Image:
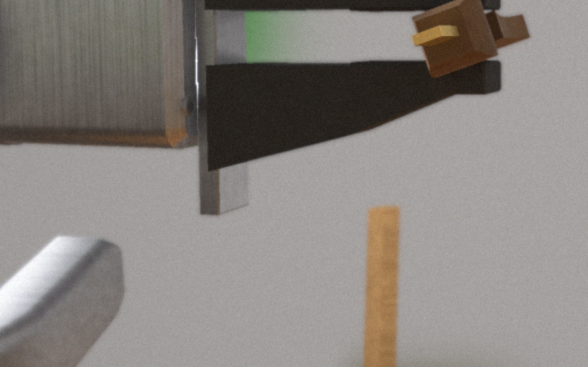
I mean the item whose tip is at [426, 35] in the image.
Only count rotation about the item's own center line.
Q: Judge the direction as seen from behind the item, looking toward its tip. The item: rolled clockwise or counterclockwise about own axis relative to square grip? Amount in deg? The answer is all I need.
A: 19° clockwise
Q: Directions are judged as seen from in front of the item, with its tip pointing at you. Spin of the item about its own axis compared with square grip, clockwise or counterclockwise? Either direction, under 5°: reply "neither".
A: counterclockwise
